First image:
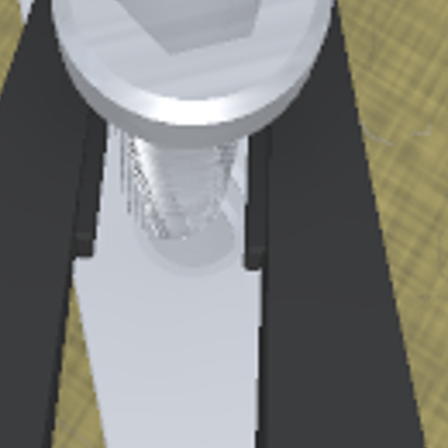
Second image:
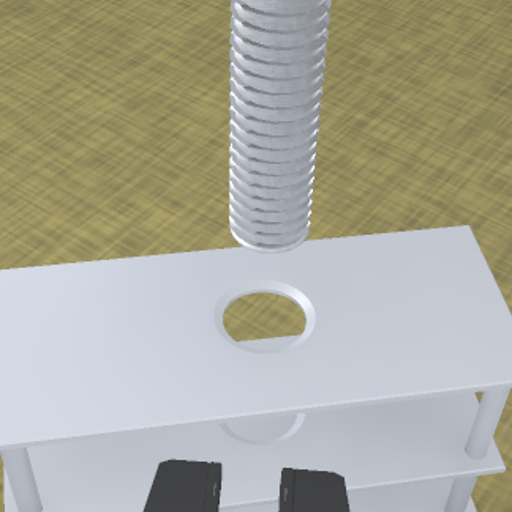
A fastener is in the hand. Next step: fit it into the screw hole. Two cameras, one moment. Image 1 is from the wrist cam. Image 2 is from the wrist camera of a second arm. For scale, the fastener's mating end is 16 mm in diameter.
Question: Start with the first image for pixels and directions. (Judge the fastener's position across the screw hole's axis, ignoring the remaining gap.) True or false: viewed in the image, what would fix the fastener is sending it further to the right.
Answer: True

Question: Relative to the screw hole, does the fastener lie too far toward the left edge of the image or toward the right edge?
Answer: It lies too far toward the left edge.

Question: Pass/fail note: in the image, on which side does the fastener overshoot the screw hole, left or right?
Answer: Left
